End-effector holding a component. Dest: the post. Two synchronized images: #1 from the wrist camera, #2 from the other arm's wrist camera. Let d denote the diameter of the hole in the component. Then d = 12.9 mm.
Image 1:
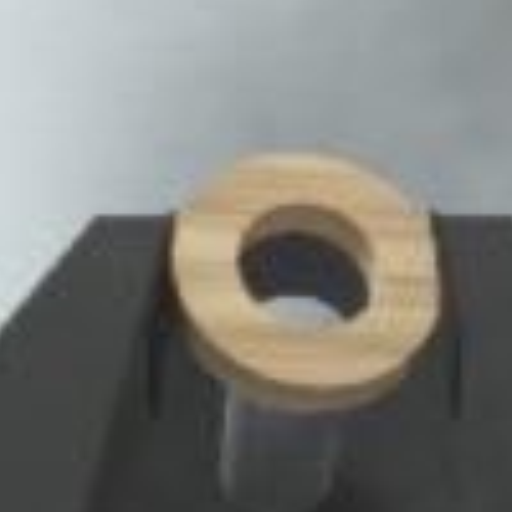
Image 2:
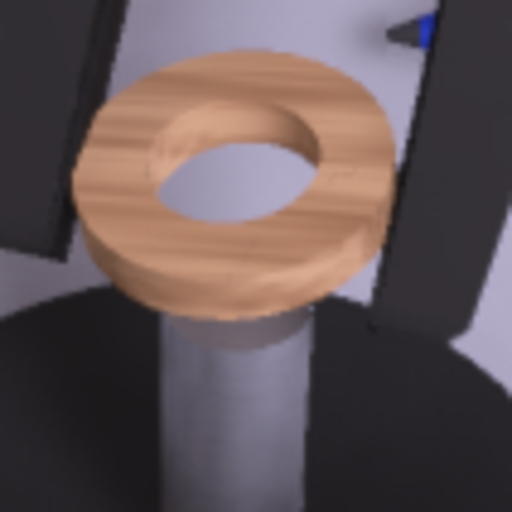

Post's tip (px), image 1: (294, 353)
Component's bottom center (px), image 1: (299, 292)
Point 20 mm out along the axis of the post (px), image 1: (309, 259)
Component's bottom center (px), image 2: (239, 202)
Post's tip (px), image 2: (237, 299)
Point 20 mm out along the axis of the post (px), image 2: (242, 98)
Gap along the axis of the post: 11 mm
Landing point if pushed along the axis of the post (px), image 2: (236, 309)
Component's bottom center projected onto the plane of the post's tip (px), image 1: (292, 342)
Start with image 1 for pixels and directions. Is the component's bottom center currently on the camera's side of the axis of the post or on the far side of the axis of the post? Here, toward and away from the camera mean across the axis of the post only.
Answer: Far side
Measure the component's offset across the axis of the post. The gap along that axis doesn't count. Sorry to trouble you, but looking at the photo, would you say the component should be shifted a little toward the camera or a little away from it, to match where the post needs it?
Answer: toward
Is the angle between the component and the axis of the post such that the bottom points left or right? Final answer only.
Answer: Left
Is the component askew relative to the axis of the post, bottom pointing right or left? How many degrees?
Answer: 5° left
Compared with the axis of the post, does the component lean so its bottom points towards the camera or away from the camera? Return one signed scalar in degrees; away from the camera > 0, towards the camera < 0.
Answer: -8
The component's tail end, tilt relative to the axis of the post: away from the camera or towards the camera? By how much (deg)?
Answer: 8° away
